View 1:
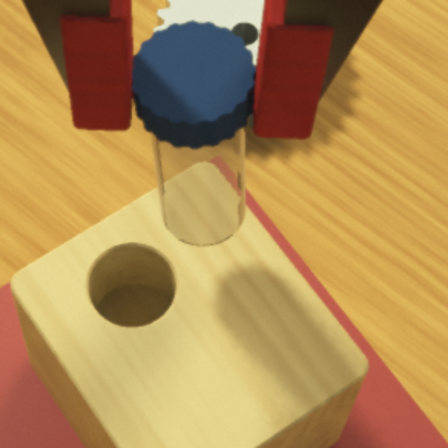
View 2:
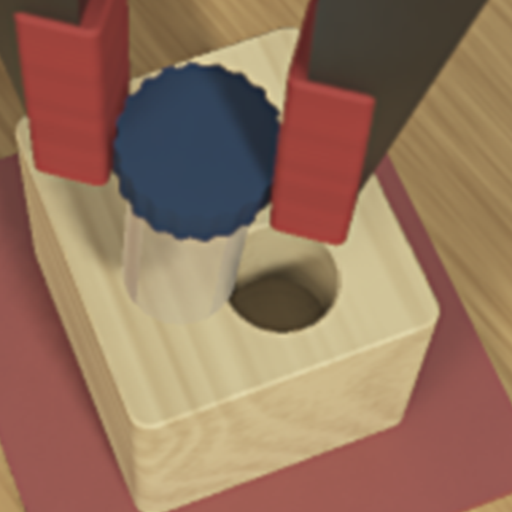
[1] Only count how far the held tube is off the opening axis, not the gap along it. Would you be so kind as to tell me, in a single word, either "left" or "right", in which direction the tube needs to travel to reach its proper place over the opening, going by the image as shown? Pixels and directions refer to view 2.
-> right
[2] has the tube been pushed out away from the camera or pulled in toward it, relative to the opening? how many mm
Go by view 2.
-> pulled in toward the camera, 6.6 mm
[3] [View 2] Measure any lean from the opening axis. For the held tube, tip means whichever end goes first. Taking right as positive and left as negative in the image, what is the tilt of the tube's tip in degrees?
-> -3°
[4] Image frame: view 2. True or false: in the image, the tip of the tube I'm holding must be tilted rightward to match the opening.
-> True
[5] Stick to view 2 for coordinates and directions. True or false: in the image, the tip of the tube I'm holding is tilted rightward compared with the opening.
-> False
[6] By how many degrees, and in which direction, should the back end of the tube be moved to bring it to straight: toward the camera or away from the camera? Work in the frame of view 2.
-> 4°, away from the camera
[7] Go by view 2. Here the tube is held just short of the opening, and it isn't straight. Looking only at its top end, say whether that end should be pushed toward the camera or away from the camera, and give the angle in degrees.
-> Away from the camera, 4°
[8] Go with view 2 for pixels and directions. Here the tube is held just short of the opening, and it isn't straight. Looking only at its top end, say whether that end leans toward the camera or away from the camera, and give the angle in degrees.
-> Toward the camera, 4°
